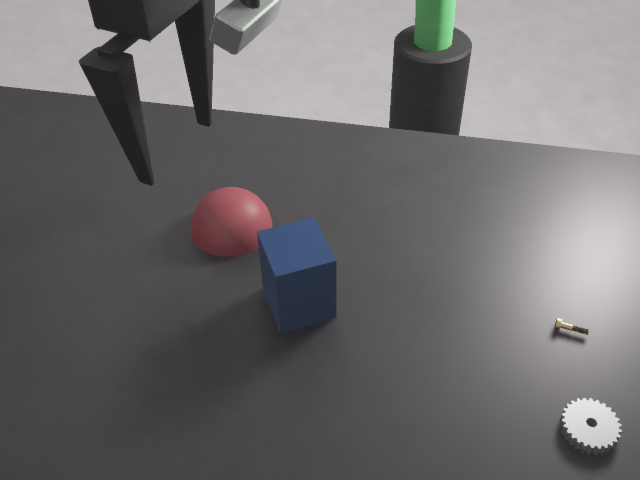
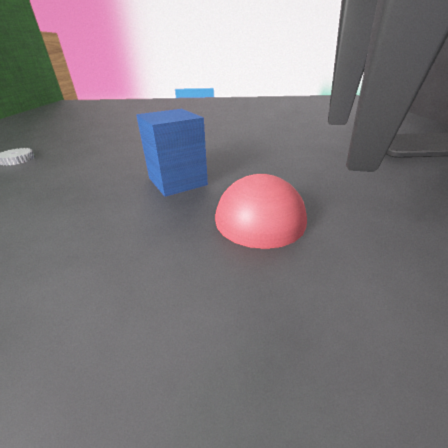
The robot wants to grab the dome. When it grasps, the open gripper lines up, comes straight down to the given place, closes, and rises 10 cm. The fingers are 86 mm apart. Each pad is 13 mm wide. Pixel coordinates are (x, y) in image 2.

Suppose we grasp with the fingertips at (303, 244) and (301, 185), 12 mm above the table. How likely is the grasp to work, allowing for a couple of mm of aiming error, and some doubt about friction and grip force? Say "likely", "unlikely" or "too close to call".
unlikely
